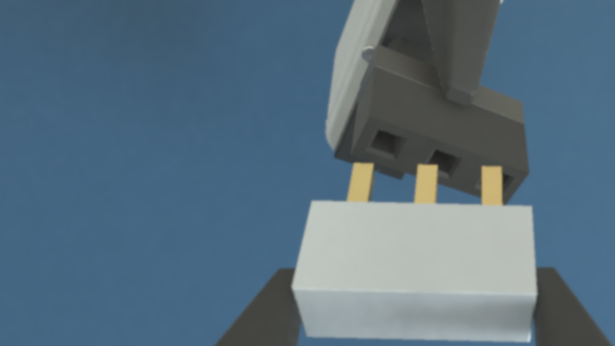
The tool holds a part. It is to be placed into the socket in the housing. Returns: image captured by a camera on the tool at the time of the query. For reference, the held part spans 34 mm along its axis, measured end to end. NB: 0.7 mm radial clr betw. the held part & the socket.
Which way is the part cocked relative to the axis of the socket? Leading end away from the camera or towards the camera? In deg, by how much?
away, 1°
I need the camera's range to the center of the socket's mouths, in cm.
14.3 cm
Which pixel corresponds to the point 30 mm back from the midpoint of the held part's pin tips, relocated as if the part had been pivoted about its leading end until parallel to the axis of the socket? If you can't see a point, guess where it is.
[424, 299]
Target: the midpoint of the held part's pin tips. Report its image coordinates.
[428, 172]
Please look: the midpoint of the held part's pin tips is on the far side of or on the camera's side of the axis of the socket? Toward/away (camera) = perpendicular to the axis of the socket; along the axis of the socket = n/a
camera's side
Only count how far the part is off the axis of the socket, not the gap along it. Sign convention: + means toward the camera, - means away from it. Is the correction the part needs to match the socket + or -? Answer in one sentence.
The correction is -.
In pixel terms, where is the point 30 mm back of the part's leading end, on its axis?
[417, 297]
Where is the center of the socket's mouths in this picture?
[441, 164]
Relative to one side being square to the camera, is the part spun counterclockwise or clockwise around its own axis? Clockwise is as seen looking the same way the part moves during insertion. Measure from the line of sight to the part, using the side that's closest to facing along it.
counterclockwise
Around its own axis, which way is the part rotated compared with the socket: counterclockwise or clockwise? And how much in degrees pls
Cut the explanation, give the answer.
counterclockwise, 25°
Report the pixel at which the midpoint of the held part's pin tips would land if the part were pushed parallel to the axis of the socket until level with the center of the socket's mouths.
[428, 145]
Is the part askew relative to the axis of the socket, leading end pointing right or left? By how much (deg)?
right, 2°
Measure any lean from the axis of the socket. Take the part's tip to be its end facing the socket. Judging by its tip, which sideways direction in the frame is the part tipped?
Right
